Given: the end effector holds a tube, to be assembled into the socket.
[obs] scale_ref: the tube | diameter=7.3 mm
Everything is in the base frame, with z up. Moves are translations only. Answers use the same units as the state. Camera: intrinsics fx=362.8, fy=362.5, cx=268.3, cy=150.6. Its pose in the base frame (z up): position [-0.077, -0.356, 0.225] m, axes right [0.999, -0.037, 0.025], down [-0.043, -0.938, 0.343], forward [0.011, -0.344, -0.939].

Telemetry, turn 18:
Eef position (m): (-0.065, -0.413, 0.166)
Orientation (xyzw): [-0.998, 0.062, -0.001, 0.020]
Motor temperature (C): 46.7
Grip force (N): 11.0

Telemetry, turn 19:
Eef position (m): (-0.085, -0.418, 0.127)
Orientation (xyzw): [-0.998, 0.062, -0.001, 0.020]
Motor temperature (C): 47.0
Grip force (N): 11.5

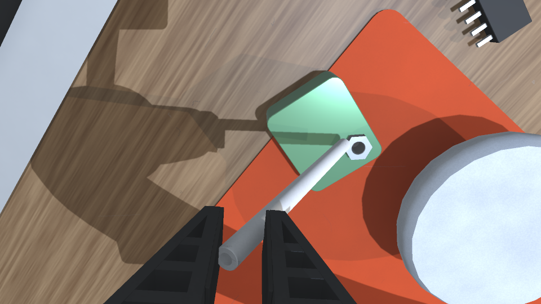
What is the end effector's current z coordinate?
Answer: 0.127 m
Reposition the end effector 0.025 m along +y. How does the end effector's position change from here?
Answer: (0.000, 0.025, 0.000)
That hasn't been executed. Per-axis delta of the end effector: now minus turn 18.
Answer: (-0.020, -0.005, -0.039)
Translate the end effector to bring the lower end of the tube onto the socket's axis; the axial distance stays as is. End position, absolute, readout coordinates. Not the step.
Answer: (-0.075, -0.423, 0.127)
